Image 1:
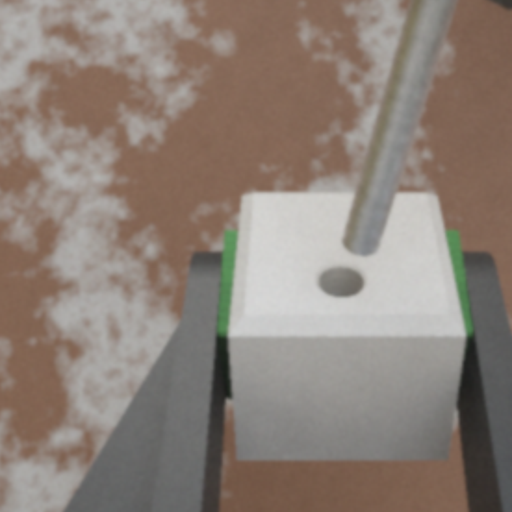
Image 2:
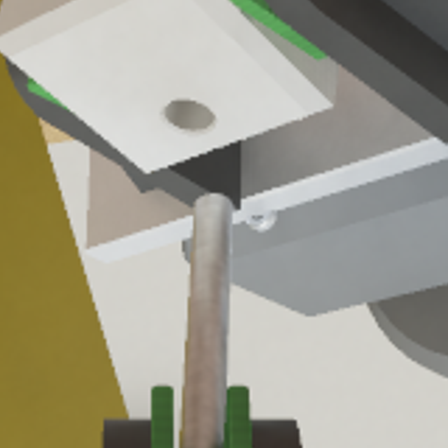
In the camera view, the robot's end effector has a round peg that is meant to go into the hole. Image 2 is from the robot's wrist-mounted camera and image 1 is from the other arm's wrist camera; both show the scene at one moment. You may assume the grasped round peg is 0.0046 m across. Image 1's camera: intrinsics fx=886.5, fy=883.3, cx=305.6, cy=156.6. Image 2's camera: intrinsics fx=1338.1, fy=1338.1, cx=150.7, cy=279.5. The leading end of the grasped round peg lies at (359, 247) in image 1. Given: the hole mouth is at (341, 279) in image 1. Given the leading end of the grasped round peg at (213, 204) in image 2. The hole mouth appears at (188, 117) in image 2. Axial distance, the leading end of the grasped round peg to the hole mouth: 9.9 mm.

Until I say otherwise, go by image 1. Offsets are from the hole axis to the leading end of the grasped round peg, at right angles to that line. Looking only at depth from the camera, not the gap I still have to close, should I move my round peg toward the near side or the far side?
Toward the far side.

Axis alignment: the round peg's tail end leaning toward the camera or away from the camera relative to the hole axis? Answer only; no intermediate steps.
Away

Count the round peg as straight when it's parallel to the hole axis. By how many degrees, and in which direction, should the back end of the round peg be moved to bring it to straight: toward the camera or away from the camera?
5°, toward the camera

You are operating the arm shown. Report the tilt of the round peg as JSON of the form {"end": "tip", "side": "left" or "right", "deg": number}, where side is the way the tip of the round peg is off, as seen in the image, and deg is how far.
{"end": "tip", "side": "left", "deg": 12}

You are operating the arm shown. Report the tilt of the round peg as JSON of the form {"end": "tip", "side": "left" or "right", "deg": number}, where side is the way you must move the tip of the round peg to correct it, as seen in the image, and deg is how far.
{"end": "tip", "side": "right", "deg": 12}

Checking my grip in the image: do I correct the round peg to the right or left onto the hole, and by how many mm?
Left, 2 mm
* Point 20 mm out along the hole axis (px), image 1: (345, 152)
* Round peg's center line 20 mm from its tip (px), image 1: (403, 99)
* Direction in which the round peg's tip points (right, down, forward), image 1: [-0.21, 0.85, 0.48]
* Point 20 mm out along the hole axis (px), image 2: (158, 257)
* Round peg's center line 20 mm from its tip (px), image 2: (207, 334)
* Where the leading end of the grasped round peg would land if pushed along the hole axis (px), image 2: (226, 138)
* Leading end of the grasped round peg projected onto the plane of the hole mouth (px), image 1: (356, 308)

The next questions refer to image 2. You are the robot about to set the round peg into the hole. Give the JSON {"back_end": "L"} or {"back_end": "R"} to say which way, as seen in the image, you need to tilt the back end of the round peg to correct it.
{"back_end": "L"}

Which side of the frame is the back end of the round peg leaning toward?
Right
